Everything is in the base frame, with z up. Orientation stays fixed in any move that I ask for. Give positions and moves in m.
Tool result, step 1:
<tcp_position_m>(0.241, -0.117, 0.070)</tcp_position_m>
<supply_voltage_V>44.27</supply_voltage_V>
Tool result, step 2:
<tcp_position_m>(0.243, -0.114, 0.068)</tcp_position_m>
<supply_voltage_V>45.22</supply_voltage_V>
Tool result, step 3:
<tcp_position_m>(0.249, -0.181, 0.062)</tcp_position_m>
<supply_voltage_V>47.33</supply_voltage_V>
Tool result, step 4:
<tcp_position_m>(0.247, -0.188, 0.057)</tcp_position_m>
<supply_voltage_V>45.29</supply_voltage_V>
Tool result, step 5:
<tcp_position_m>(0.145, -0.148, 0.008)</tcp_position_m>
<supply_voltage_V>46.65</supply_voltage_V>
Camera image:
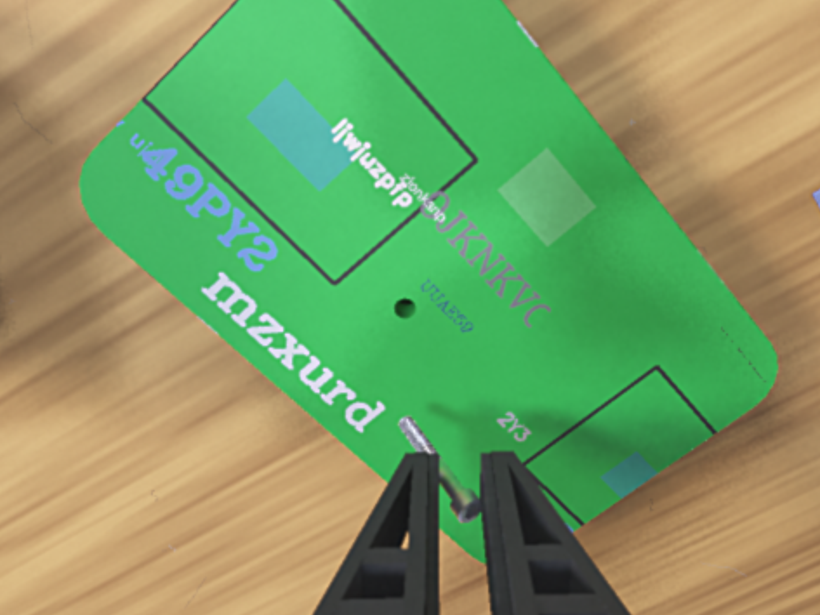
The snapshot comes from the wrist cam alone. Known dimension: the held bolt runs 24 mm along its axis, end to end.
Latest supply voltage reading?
46.65 V
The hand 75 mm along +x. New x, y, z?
(0.220, -0.148, 0.008)
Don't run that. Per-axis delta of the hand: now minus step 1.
(-0.096, -0.031, -0.062)
